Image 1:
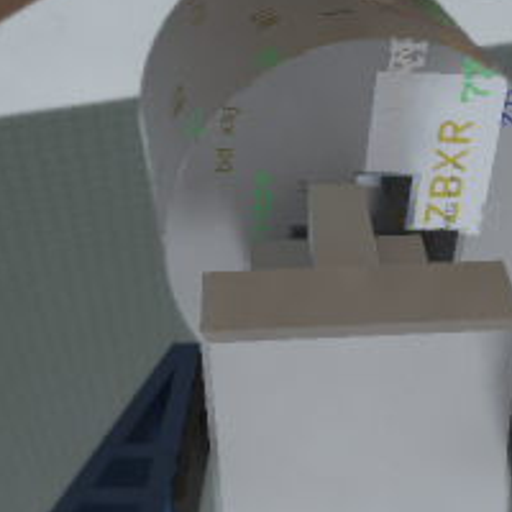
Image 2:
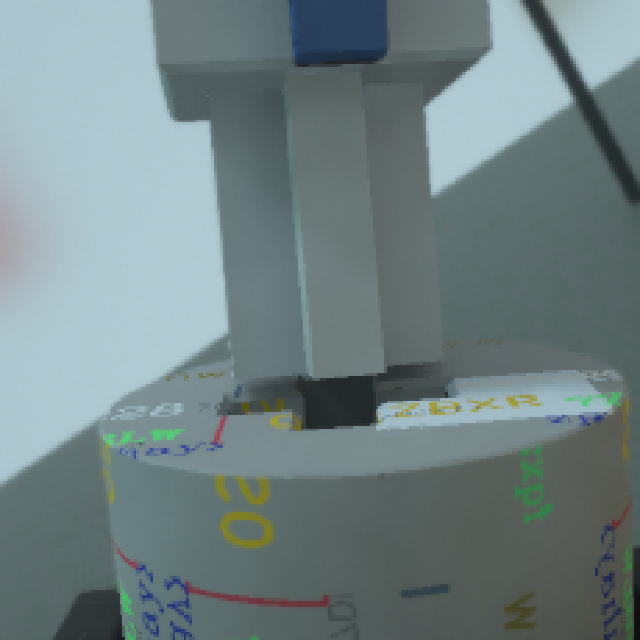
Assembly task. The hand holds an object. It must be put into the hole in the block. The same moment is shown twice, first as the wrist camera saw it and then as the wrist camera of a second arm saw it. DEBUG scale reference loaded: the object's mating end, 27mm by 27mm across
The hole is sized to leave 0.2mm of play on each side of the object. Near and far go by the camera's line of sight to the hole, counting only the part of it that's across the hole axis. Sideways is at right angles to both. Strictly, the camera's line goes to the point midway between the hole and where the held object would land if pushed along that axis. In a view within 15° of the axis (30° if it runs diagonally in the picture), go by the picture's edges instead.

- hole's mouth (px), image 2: (338, 395)

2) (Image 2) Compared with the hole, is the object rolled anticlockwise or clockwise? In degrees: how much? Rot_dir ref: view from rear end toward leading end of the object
7 degrees anticlockwise
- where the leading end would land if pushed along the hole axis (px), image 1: (333, 256)

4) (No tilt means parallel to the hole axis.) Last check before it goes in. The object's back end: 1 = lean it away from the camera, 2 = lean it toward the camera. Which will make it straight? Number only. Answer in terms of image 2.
2

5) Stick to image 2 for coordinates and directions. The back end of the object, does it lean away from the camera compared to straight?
Yes
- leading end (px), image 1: (336, 261)
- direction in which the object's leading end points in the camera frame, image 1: [-0.08, -0.56, 0.83]

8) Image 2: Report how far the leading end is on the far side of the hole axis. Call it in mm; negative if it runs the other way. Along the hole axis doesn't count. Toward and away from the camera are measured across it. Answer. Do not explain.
7.1

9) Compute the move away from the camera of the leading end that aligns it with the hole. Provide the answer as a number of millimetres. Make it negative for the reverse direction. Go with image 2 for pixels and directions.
-7.1
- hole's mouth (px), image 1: (376, 256)
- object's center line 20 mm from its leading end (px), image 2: (324, 214)
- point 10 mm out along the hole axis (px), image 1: (390, 286)
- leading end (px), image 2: (337, 367)
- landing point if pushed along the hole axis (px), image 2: (338, 382)
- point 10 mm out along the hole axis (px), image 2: (332, 316)

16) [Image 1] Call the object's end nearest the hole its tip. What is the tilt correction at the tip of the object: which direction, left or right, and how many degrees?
Left, 7°

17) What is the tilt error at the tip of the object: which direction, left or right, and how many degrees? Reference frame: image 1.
Right, 7°
